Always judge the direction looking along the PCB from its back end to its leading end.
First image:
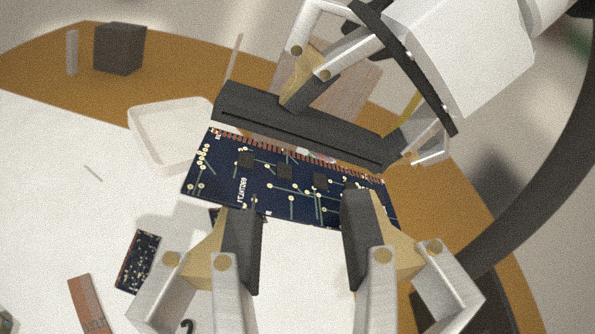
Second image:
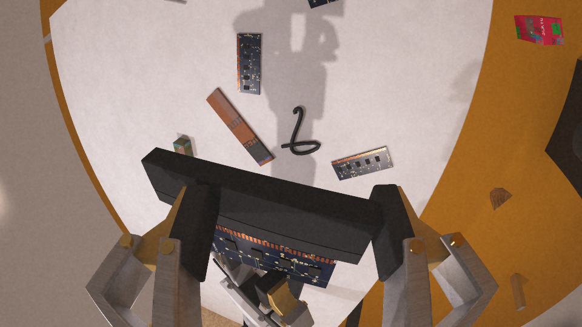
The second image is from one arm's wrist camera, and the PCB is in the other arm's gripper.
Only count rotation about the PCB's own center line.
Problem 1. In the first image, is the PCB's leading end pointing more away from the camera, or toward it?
away

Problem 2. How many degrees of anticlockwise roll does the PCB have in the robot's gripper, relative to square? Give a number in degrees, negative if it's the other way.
-25

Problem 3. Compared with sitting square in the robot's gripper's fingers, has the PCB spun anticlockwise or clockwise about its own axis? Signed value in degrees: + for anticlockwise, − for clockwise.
-25
